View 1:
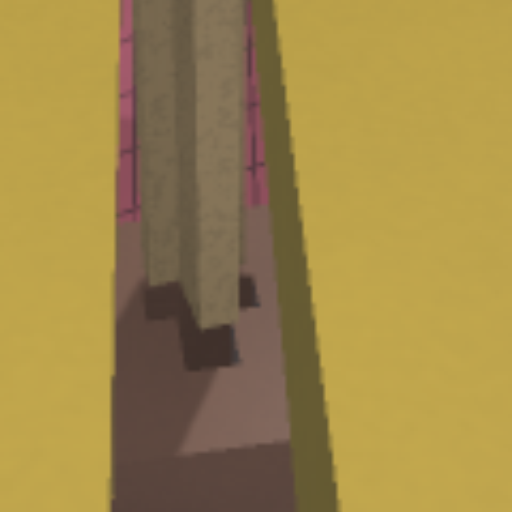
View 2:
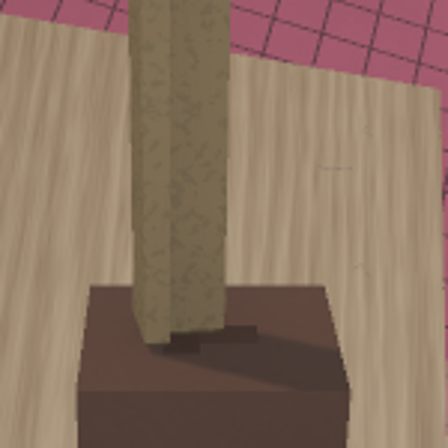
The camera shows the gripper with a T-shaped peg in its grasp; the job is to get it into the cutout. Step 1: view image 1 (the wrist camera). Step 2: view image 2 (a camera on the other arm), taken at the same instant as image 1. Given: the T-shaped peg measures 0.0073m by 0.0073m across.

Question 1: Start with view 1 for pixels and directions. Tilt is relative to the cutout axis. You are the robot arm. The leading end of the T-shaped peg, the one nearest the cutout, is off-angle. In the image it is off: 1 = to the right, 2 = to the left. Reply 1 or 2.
2
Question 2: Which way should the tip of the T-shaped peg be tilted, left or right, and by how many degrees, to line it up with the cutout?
Right, 2 degrees
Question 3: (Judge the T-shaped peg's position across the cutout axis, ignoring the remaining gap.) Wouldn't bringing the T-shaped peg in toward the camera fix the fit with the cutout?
Yes
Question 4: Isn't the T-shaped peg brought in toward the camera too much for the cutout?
No
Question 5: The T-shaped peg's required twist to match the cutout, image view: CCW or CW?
CW
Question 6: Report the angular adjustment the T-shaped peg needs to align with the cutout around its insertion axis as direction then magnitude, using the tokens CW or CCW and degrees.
CW 9
